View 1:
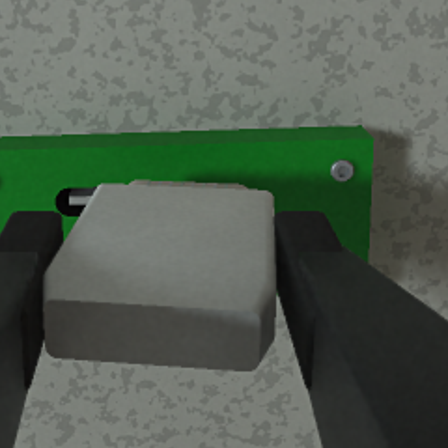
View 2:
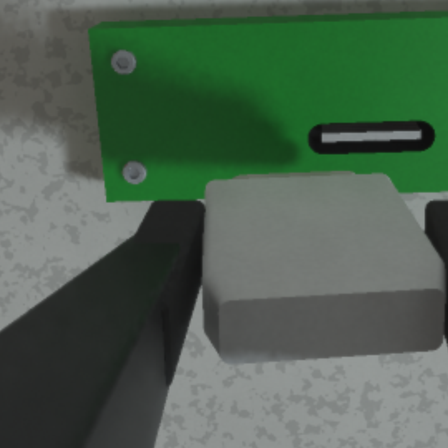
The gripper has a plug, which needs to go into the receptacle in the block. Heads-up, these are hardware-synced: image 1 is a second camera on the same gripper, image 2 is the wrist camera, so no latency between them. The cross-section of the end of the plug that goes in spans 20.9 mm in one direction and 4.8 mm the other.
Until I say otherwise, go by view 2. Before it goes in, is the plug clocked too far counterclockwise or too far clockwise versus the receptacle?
clockwise

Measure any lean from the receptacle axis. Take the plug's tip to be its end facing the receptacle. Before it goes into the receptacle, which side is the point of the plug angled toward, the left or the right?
It's angled toward the left.

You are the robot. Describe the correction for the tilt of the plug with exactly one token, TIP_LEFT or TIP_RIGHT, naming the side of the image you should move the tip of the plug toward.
TIP_RIGHT

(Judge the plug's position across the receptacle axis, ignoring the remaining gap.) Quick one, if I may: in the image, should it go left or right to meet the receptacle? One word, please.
right

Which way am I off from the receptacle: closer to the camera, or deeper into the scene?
Deeper into the scene.

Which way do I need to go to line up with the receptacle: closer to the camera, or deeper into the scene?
Closer to the camera.

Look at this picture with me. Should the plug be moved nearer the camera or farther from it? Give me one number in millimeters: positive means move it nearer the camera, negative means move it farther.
+4 mm
